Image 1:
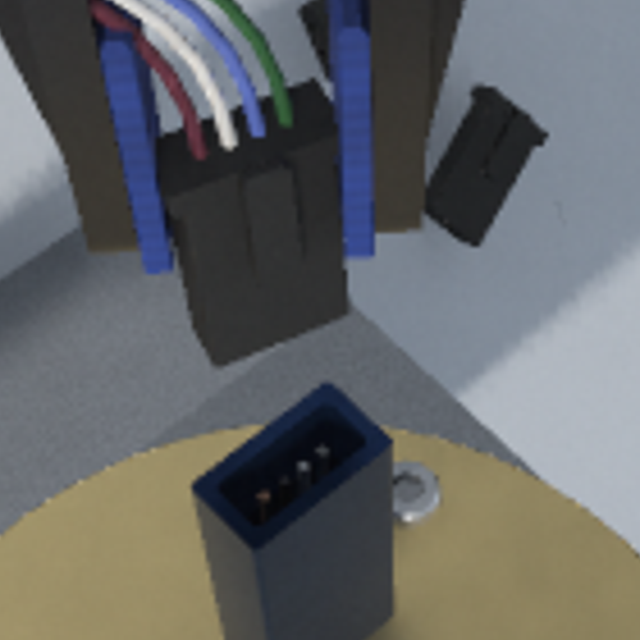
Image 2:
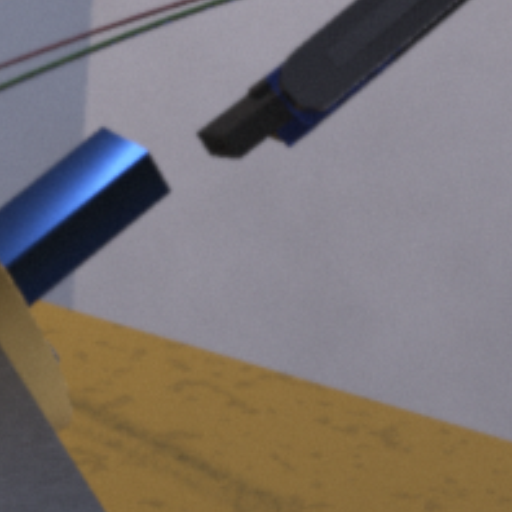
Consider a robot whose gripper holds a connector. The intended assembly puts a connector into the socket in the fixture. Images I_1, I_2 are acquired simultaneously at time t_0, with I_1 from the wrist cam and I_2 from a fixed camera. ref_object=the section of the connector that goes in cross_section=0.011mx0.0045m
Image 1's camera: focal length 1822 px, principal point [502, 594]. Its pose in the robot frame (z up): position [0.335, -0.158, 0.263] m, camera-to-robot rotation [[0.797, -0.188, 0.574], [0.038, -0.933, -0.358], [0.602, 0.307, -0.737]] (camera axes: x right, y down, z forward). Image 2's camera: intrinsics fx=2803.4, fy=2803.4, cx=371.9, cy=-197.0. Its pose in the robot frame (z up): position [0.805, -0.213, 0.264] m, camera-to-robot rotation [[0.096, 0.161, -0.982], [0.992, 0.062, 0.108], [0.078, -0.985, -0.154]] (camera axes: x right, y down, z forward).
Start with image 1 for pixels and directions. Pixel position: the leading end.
[271, 321]
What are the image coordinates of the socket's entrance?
[292, 463]
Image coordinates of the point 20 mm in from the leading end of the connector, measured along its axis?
[243, 137]
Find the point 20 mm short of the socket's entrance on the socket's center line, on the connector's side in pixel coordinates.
[276, 316]
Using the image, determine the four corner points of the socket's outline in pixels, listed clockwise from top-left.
[213, 486], [326, 400], [370, 441], [256, 530]
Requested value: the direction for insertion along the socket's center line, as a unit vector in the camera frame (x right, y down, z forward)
[-0.05, 0.44, 0.90]
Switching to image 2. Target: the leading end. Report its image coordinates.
[216, 146]
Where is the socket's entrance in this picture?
[136, 158]
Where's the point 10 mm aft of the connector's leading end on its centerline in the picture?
[267, 107]
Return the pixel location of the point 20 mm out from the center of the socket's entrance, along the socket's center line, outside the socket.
[238, 76]
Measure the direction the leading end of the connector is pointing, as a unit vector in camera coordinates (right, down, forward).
[-0.74, 0.54, -0.40]
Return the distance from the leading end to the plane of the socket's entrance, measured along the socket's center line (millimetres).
10.6 mm
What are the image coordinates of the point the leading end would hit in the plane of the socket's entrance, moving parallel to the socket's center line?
[162, 191]
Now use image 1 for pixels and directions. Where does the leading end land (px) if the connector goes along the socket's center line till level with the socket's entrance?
[280, 398]
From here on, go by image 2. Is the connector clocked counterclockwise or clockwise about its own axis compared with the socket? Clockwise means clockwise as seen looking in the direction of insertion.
Clockwise
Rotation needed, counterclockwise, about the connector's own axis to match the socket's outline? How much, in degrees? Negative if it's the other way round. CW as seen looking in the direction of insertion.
16.1
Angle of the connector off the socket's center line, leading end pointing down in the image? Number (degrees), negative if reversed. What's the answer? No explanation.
-1.7
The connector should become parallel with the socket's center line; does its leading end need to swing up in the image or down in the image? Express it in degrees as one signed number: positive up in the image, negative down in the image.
-1.7
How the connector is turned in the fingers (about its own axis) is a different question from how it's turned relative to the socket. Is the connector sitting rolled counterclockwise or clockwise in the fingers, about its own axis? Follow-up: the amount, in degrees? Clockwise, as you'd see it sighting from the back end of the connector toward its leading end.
Counterclockwise, 20.5°
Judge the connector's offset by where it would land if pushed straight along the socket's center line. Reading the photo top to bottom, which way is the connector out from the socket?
Toward the bottom
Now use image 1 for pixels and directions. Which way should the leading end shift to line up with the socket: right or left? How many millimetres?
Right, 0.3 mm
